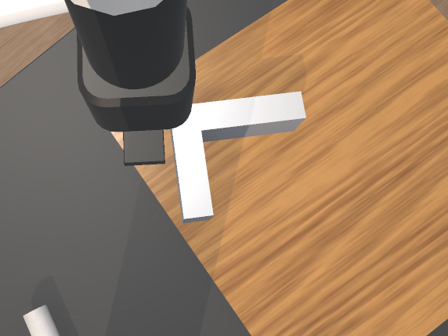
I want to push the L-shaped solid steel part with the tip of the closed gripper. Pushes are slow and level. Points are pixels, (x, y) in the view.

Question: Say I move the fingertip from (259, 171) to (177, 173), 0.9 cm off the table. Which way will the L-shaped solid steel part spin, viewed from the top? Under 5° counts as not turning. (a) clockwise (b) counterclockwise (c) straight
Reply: a
